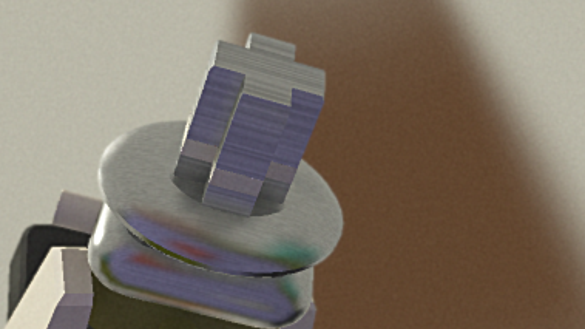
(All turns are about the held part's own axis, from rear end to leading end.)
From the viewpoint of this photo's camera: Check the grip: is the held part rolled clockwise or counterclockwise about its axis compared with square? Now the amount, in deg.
clockwise, 16°
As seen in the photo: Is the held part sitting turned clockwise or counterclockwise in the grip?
clockwise
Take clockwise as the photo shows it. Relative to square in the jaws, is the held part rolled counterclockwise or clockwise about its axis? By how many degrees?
clockwise, 16°
